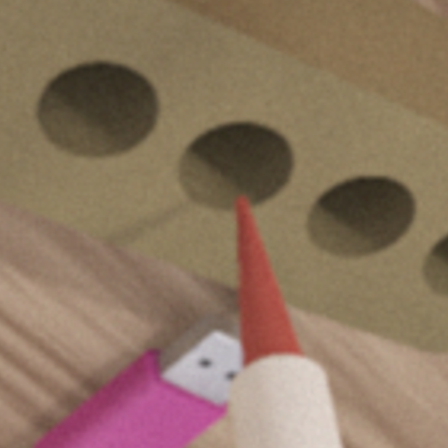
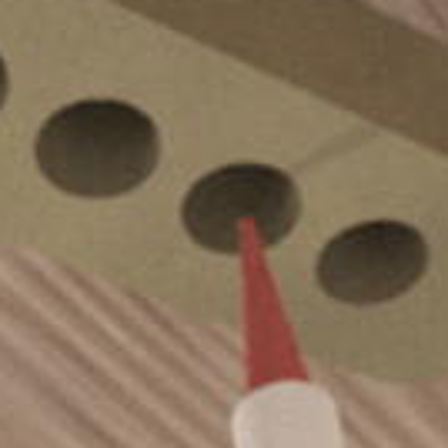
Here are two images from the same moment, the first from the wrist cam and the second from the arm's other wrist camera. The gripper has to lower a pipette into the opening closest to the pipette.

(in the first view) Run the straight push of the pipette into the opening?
Yes. It's lined up and straight, so push it straight in.
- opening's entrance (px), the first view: (236, 167)
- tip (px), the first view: (241, 201)
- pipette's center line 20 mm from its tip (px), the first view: (268, 339)
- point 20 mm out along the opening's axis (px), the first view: (263, 301)
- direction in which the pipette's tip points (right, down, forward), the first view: [-0.10, -0.52, 0.85]
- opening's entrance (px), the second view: (241, 210)
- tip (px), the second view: (245, 221)
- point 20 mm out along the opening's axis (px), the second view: (267, 348)
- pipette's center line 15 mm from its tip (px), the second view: (266, 326)
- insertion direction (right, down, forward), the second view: [-0.10, -0.52, 0.85]
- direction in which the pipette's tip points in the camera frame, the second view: [-0.10, -0.52, 0.85]
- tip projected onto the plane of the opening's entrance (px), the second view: (241, 198)
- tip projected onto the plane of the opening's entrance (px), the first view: (236, 178)
